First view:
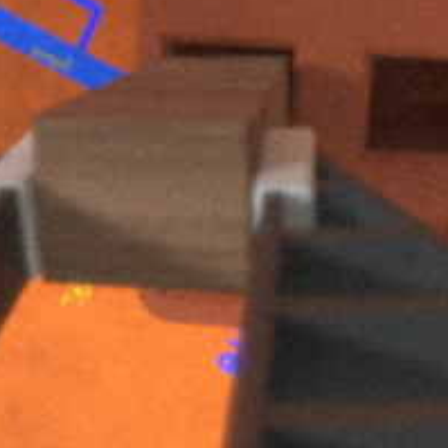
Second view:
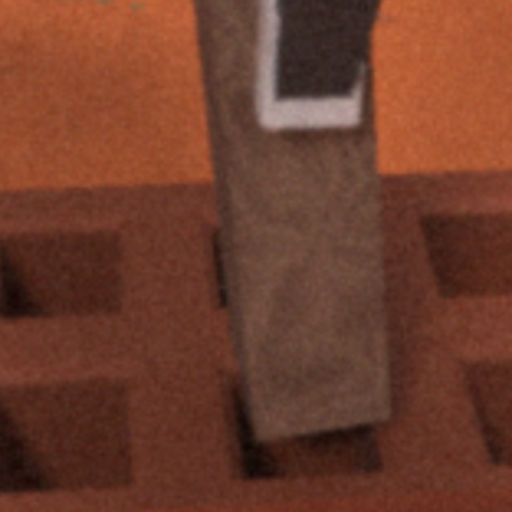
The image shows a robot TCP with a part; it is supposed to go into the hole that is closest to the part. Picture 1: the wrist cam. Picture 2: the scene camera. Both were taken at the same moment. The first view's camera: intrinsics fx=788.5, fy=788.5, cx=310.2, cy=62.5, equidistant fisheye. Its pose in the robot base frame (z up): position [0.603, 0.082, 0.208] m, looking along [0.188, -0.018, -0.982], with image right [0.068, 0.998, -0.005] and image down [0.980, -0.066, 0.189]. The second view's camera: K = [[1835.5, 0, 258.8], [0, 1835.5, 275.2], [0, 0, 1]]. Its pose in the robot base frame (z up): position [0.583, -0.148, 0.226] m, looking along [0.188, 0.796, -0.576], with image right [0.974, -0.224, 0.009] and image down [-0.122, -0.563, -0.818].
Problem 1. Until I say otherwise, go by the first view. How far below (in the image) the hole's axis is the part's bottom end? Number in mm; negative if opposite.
0

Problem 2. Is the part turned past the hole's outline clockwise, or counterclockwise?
counterclockwise

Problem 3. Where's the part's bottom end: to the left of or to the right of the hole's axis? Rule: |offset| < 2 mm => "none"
none

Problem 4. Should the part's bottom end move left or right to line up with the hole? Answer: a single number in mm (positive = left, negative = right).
0

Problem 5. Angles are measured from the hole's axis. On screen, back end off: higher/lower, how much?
Higher, 5°

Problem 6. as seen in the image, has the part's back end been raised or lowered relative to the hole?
it's been raised.

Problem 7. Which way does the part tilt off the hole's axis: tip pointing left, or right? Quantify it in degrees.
1° right

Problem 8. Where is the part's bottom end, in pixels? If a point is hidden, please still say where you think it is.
(225, 105)

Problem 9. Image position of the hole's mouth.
(229, 95)

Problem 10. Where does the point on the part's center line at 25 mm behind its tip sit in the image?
(207, 127)

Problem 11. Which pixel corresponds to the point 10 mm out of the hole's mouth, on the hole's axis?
(224, 107)

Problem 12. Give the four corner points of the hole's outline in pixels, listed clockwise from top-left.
(170, 43), (294, 50), (288, 147), (167, 139)

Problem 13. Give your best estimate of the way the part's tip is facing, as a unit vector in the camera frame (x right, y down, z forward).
[0.02, -0.10, 0.99]

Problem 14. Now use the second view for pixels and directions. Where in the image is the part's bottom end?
(308, 379)

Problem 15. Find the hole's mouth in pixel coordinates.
(304, 411)

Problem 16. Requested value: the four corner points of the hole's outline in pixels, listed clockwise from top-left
(229, 362), (360, 356), (384, 463), (243, 471)

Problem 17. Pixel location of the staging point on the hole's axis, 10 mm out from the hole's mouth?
(305, 359)

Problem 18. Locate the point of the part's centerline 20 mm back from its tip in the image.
(299, 273)

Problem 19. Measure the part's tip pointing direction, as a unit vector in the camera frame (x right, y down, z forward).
[0.08, 0.80, 0.60]

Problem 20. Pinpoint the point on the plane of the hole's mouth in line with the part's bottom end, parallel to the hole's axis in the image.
(307, 412)

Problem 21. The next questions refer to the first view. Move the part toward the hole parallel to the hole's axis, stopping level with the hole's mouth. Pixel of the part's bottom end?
(228, 97)
